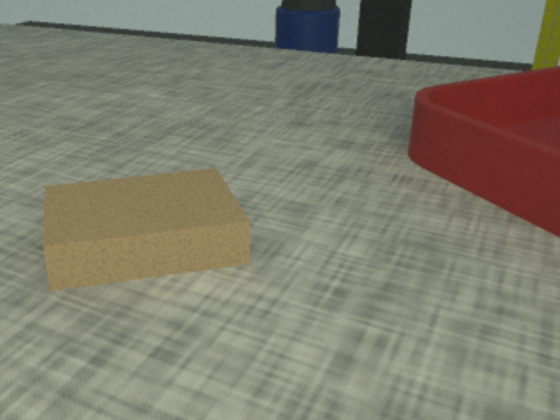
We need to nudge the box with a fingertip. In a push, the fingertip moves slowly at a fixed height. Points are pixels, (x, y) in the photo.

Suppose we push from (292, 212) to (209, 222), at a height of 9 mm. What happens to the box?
It slides along with almost no turn.
